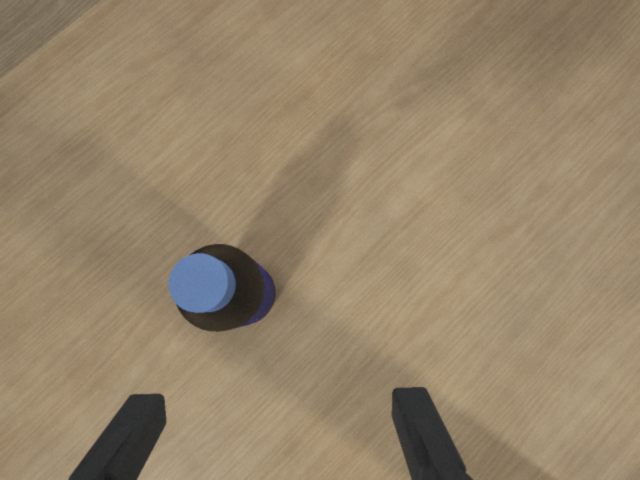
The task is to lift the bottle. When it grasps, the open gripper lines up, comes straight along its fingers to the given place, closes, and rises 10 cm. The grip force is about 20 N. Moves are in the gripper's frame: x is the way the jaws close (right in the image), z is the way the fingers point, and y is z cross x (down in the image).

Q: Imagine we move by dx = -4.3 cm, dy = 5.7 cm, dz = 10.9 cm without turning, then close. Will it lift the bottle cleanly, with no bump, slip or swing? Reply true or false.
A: false

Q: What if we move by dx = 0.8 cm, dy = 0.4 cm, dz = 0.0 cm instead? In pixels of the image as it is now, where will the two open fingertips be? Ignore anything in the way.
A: (194, 419) and (418, 413)

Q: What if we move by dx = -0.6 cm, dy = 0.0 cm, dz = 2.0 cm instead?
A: (167, 377) and (364, 372)

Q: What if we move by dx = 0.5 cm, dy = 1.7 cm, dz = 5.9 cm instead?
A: (223, 366) and (377, 362)

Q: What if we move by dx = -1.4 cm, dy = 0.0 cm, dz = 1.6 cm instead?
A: (138, 383) and (340, 378)

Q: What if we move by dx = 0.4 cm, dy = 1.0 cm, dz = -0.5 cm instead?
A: (177, 449) and (407, 442)
